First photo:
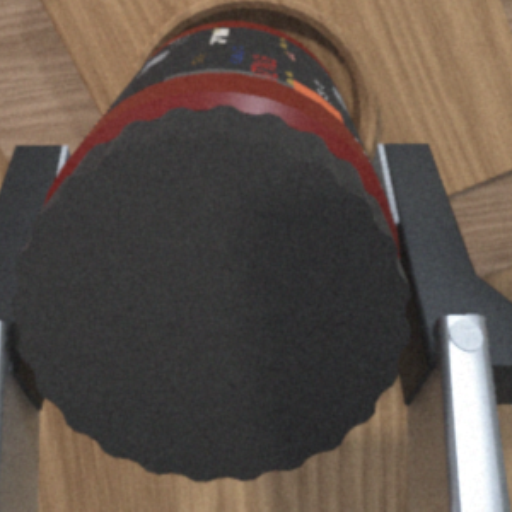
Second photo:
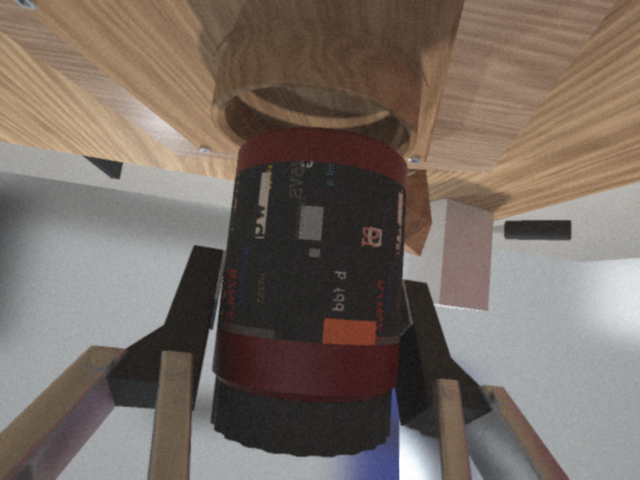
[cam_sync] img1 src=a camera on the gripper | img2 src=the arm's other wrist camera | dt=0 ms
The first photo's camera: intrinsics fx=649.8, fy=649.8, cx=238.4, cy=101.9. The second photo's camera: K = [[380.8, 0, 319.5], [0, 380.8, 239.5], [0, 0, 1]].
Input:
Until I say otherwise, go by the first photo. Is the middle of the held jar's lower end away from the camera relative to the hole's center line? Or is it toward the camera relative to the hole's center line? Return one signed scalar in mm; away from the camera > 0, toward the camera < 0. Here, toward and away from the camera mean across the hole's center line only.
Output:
0
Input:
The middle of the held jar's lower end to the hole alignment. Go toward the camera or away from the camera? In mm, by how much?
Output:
0 mm
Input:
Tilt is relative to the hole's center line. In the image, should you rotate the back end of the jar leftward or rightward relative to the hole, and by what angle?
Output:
Rightward, 2.1°
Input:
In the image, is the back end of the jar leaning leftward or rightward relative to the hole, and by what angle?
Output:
Leftward, 2.1°
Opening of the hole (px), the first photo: (249, 121)
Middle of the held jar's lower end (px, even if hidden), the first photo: (234, 129)
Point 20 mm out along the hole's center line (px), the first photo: (251, 145)
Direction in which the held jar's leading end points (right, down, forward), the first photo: [0.03, -0.27, 0.96]
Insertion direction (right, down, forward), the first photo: [0.00, -0.25, 0.97]
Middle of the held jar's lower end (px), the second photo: (322, 161)
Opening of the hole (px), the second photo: (313, 139)
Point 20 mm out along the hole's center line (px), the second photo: (305, 197)
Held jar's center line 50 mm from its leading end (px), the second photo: (309, 315)
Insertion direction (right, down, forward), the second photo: [0.12, -0.98, 0.14]
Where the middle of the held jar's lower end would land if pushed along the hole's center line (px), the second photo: (325, 141)
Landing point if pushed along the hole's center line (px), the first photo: (234, 121)
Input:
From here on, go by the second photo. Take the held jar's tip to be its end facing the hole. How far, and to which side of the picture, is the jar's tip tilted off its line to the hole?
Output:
2.3° to the left
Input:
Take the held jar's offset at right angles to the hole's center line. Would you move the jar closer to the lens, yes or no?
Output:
Yes
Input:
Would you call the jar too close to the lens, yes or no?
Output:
No
